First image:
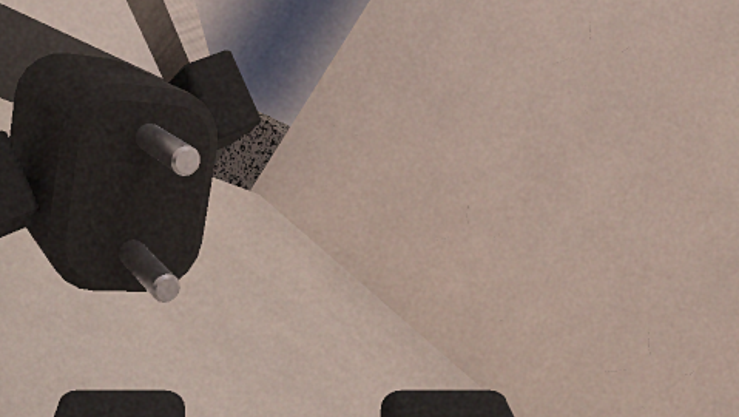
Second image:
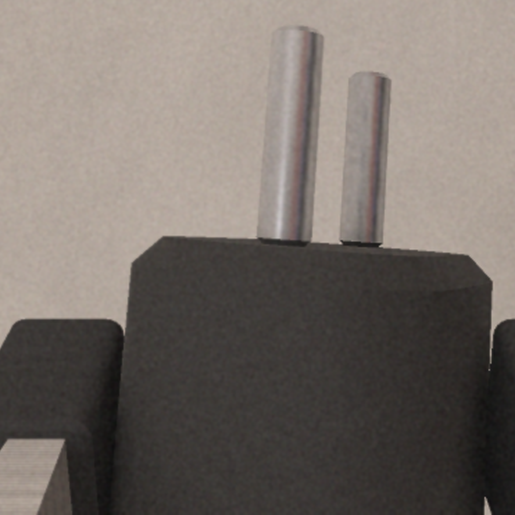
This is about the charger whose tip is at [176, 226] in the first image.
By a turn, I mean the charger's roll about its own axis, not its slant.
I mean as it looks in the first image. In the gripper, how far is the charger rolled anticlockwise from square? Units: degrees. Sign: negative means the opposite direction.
-24
